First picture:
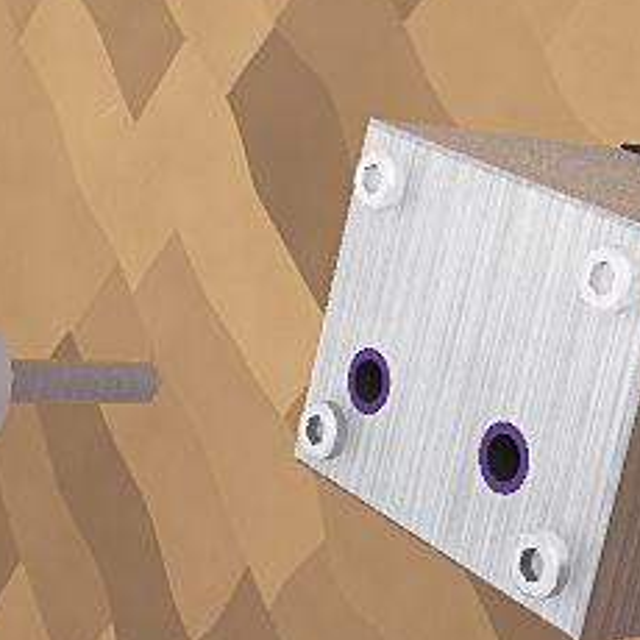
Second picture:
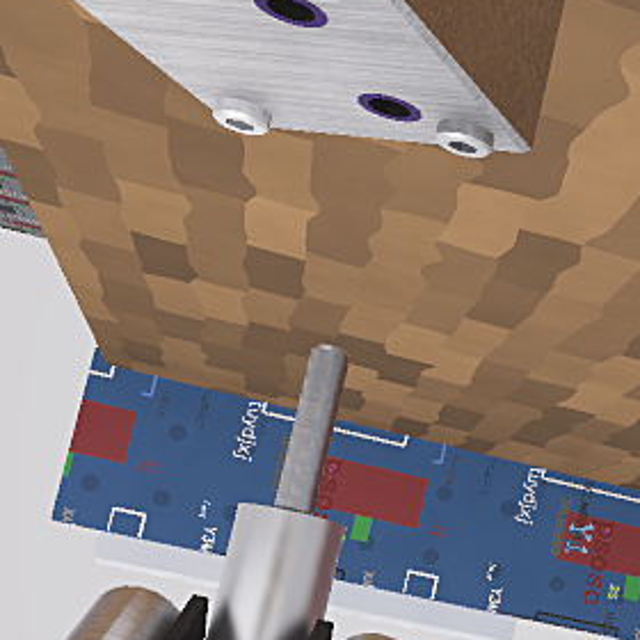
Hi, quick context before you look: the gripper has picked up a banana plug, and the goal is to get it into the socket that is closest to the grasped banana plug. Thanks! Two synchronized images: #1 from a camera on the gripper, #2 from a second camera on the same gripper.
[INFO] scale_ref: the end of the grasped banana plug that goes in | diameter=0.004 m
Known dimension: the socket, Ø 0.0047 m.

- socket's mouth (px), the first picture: x=368, y=381
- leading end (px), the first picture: x=151, y=382
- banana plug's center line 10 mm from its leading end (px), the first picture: x=60, y=381
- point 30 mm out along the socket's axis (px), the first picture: x=124, y=379
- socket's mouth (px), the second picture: x=389, y=107
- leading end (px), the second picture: x=332, y=348
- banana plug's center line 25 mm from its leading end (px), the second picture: x=276, y=582
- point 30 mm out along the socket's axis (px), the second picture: x=326, y=375
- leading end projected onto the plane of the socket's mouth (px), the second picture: x=389, y=106
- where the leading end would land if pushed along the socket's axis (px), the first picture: x=370, y=383
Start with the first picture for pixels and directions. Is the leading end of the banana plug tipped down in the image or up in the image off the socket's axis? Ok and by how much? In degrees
0°
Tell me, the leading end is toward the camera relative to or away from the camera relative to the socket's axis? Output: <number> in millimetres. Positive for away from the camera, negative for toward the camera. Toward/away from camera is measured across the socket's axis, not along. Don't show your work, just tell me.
-0.2
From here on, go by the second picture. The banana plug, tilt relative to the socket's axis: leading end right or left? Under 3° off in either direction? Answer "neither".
neither
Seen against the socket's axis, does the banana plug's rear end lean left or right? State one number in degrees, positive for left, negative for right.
0
